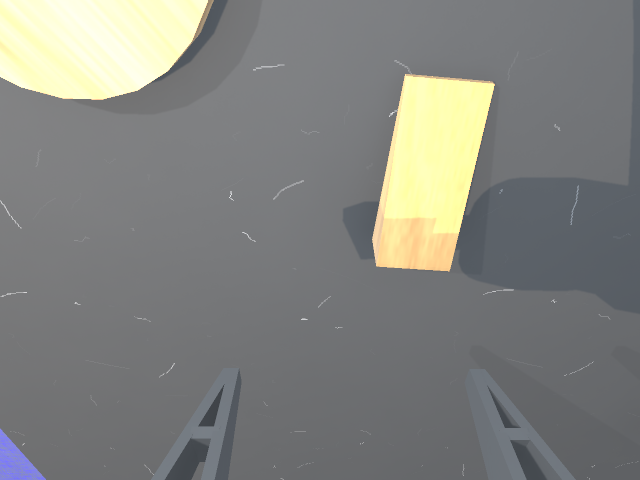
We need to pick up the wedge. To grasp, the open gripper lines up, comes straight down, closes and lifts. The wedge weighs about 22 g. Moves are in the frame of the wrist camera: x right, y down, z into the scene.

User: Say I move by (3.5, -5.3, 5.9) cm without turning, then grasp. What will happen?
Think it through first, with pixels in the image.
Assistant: Open fingertips: (345, 209) and (500, 209)
Their height above the table: 1.9 cm
Way in: clear.
Between the pads: nothing. They close 0.4 cm short of it.
Answer: The fingers miss it, and close on air.
